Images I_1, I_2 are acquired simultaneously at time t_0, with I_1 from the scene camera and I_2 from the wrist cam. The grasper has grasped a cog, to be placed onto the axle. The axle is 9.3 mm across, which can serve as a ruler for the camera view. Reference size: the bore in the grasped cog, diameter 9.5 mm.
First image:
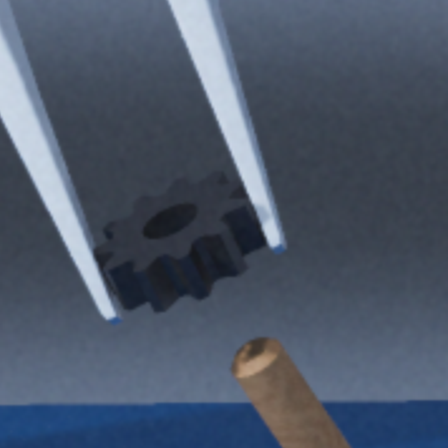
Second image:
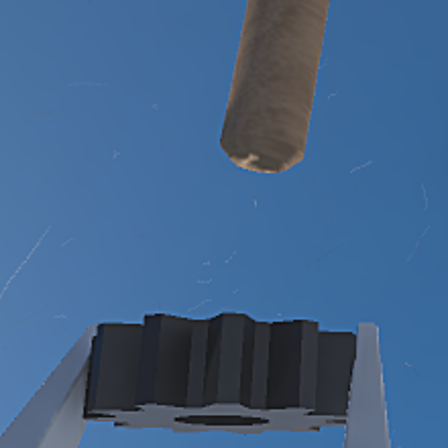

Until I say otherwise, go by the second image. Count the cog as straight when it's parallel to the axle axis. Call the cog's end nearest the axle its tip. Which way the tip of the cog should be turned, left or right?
It should be turned to the right.

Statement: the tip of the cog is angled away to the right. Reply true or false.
false

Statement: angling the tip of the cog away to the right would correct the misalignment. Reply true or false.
true
